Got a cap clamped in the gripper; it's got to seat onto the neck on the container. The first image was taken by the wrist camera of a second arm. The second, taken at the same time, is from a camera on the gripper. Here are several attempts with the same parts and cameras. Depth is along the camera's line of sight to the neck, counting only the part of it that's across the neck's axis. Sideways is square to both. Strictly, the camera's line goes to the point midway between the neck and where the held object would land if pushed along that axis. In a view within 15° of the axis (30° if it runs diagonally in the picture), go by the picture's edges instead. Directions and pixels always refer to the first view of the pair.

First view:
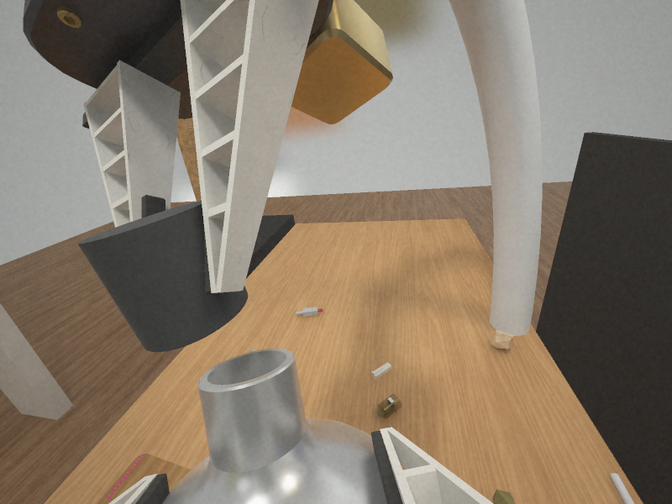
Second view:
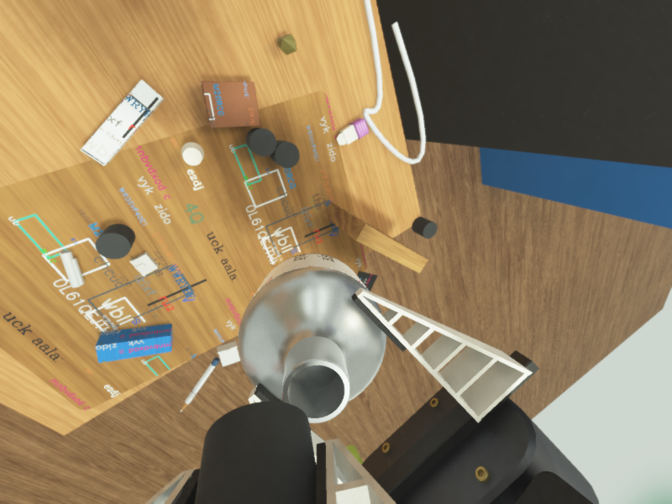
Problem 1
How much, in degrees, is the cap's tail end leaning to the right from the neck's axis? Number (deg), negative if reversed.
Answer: -14.0
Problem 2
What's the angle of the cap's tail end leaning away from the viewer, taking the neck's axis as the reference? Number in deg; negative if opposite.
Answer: -16.6
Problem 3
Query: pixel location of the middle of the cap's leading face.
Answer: (199, 315)
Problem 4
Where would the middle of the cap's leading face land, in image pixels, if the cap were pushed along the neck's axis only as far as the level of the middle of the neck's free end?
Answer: (206, 361)
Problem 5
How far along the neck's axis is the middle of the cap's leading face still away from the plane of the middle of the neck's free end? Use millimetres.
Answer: 12 mm

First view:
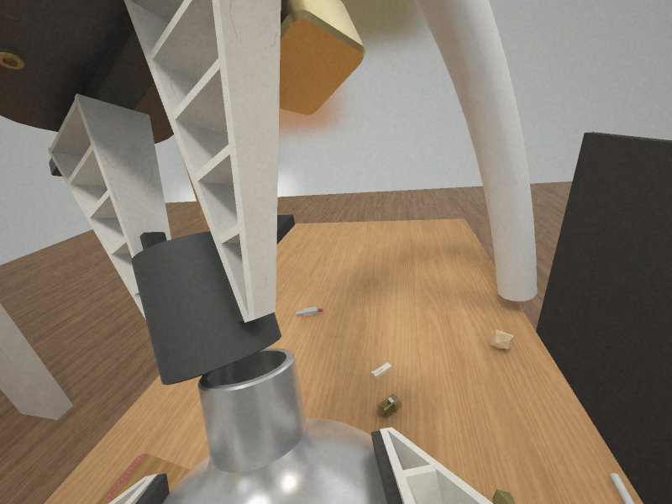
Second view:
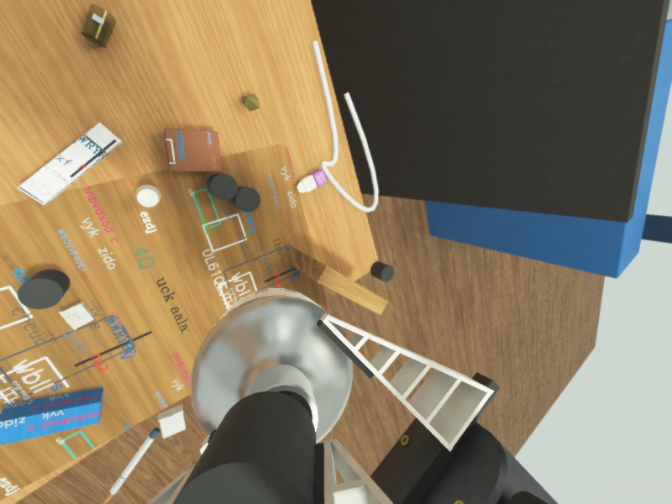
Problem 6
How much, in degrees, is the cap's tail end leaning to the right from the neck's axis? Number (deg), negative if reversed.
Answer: -5.9
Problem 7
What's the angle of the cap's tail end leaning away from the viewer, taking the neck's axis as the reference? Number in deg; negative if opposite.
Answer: 8.8
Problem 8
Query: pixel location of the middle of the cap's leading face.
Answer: (226, 357)
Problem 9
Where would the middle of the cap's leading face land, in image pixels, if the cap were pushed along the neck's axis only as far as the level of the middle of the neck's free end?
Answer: (228, 368)
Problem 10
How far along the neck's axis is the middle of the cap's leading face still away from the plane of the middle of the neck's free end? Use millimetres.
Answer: 3 mm

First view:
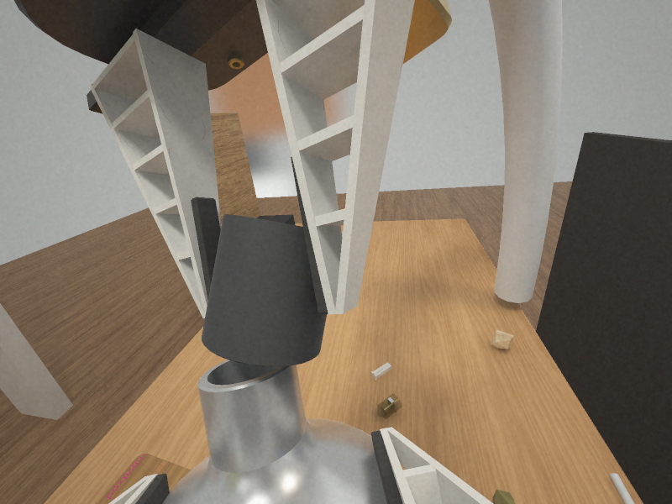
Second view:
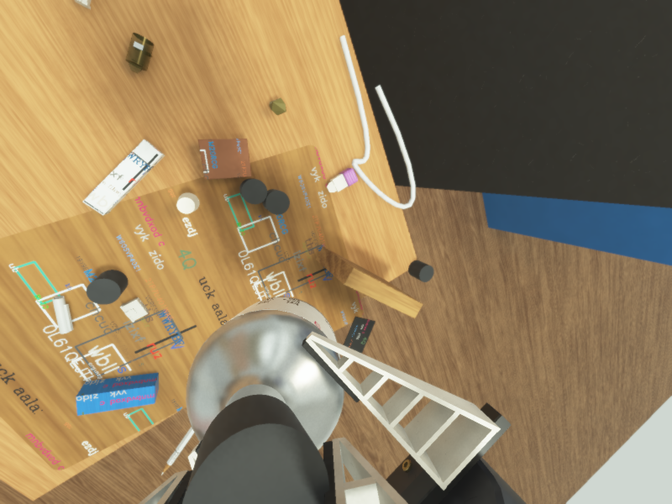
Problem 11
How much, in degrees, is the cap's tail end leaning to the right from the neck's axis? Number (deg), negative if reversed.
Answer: 18.9
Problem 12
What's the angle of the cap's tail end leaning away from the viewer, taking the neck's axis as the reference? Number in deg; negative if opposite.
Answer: -7.0
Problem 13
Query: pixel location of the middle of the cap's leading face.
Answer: (263, 341)
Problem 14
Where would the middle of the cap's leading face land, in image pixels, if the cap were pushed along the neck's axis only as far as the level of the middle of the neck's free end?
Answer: (267, 362)
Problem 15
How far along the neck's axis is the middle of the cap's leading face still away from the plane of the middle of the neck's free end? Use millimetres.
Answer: 5 mm
